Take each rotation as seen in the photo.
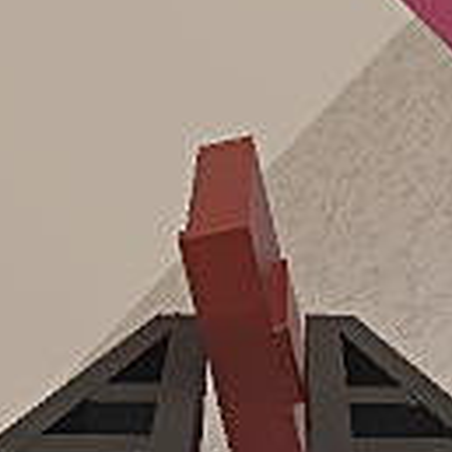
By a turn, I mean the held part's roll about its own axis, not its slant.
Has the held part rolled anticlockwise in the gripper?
yes
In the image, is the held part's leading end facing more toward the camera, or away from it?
away
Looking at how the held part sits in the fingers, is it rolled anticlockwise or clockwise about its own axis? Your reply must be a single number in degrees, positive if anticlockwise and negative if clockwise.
13
